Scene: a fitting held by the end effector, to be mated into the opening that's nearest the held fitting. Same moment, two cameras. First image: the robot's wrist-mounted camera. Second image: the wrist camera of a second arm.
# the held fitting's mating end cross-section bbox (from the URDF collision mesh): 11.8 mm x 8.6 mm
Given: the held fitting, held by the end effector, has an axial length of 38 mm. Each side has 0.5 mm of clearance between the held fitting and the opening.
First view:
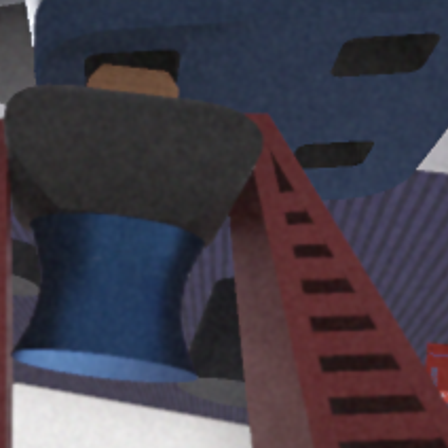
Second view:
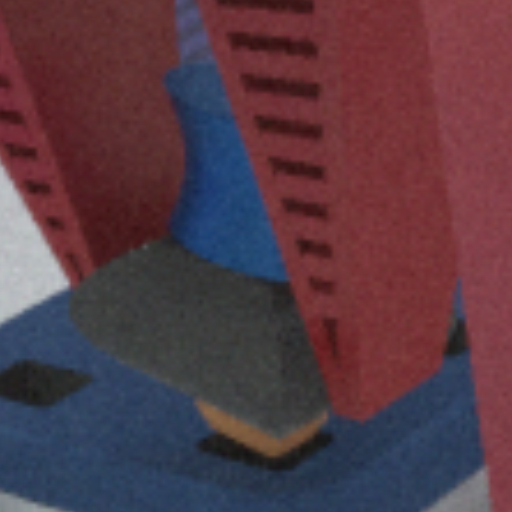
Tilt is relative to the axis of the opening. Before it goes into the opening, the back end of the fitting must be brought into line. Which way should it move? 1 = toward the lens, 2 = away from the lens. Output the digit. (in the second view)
2

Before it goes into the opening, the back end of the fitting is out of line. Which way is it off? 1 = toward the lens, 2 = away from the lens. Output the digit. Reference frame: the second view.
1

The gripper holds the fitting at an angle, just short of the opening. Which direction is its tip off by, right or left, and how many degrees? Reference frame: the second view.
Left, 7 degrees

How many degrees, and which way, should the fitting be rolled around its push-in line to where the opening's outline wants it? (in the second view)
5° counterclockwise.

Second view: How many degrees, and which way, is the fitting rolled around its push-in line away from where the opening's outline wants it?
5° clockwise.

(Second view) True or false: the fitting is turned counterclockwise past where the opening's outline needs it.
False
